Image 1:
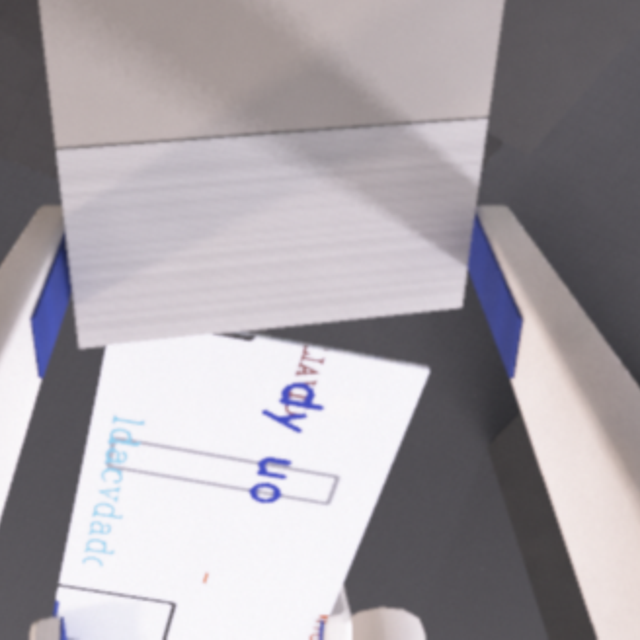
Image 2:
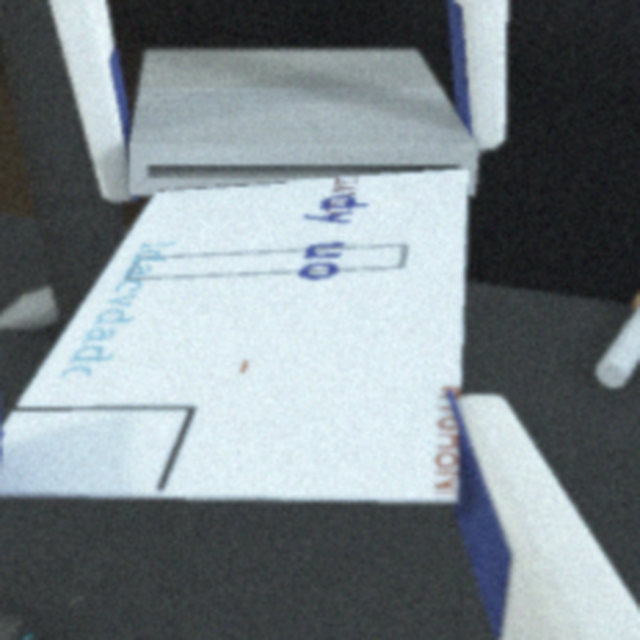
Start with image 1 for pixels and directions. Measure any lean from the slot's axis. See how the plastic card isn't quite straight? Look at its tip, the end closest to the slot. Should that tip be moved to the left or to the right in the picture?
Left
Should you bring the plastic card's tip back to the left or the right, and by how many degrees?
The left, 13°
